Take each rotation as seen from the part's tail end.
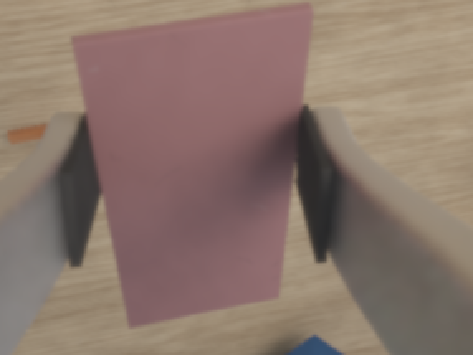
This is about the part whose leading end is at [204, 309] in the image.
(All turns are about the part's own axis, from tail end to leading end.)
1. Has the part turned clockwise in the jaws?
No
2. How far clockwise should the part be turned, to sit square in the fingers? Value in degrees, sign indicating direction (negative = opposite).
12
